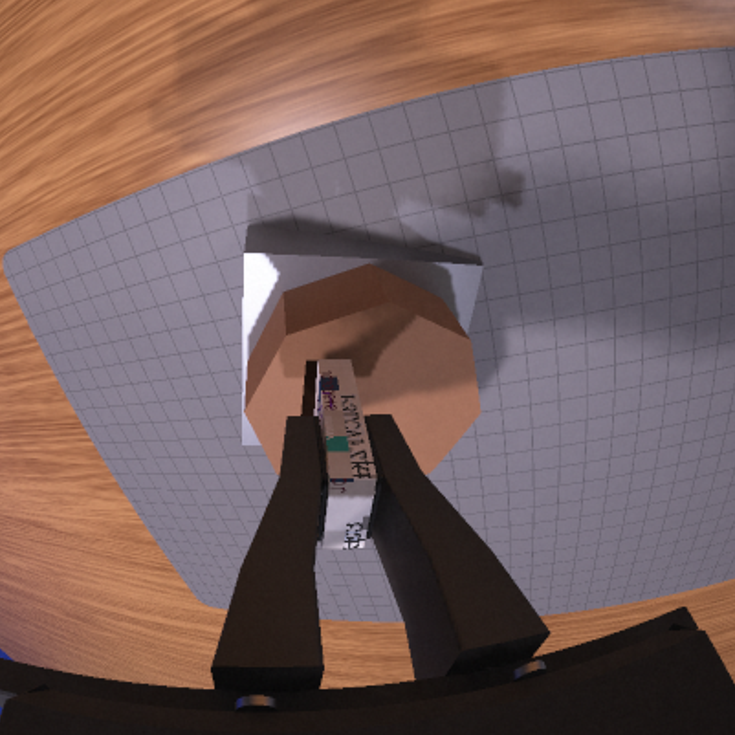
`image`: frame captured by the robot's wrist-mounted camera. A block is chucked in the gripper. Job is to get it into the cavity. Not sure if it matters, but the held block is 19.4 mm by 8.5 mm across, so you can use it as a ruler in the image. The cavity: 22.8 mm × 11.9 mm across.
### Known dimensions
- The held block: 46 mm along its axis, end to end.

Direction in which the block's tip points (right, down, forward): [0.04, -0.41, 0.91]
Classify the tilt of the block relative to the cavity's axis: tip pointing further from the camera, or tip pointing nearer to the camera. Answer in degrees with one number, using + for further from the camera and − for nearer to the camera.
5
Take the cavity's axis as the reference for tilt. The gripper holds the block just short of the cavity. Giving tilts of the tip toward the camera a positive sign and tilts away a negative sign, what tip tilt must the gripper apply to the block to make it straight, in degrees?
+5°
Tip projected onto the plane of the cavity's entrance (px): (330, 384)
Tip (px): (331, 391)
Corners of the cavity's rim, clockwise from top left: (306, 359), (350, 361), (340, 426), (299, 426)
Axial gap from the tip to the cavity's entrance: 3.1 mm
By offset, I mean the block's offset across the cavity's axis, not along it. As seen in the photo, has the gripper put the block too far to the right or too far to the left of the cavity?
It has put it too far to the right.
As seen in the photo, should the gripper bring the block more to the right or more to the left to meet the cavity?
It should bring it more to the left.
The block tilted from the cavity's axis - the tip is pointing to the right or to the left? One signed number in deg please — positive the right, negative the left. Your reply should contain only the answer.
1
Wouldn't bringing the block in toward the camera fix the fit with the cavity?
No
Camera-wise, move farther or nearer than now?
Farther
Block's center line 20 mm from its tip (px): (337, 436)
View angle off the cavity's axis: 38 degrees
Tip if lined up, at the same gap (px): (325, 402)
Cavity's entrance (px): (324, 395)
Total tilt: 5 degrees
